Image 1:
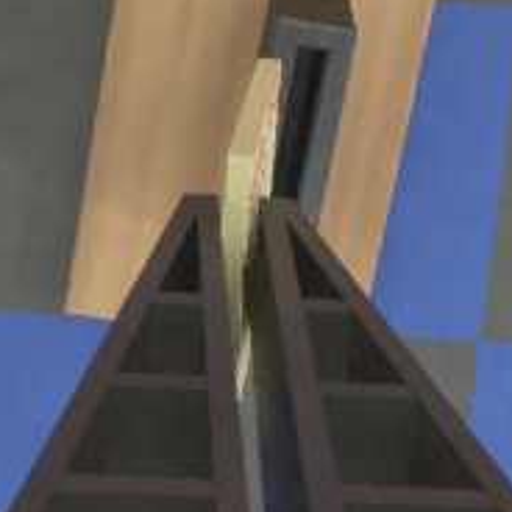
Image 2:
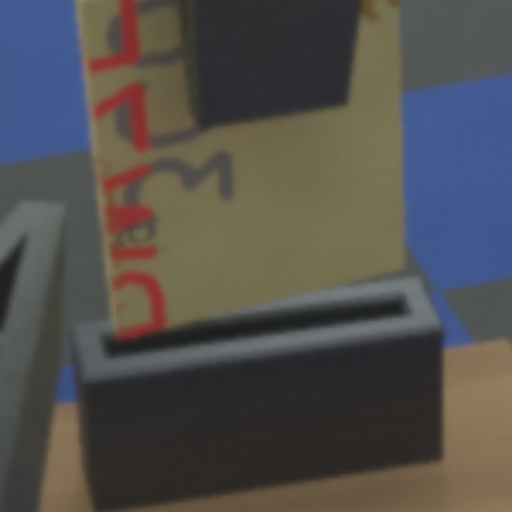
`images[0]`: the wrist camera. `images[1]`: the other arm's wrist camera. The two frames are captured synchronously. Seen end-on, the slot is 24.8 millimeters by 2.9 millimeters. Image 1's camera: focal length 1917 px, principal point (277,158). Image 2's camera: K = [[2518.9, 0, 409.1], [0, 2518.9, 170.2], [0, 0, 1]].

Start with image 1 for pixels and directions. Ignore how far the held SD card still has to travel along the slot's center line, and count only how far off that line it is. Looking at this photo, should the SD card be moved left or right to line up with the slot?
It should be moved right.
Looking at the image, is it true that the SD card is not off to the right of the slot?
Yes
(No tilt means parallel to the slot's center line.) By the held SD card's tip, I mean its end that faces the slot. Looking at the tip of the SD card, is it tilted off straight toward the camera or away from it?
Away
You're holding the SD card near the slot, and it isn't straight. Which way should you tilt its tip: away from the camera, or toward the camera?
toward
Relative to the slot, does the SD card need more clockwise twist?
Yes.
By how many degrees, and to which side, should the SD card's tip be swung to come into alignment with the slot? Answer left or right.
5 degrees, left
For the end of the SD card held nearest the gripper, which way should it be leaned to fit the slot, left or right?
right
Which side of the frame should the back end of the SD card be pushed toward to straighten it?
Right
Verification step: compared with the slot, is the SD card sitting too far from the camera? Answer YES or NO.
NO
